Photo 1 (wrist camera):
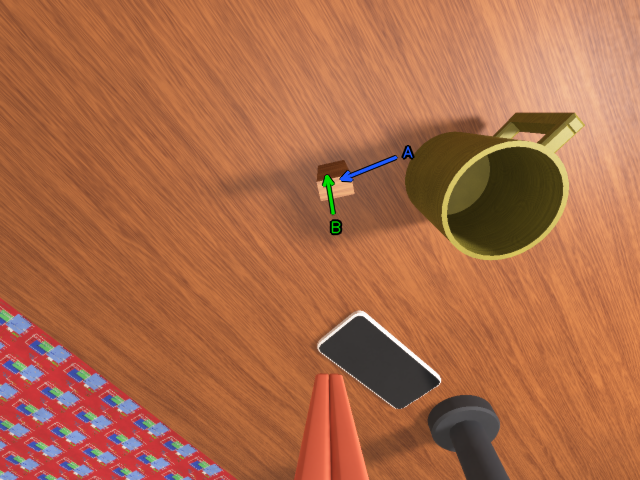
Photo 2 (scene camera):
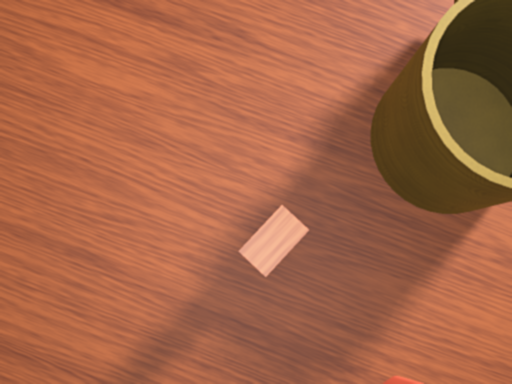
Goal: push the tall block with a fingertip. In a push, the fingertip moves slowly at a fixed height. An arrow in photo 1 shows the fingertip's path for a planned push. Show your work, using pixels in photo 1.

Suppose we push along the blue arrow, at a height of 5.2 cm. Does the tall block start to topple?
Center of mass: [333, 178]
Path: [395, 157] to [342, 179]
The push is 5.2 cm up, and the edge of the base is 1.3 cm past the center of mass.
Tipping takes table friction over about 0.2, and most tables have more.
Answer: Yes
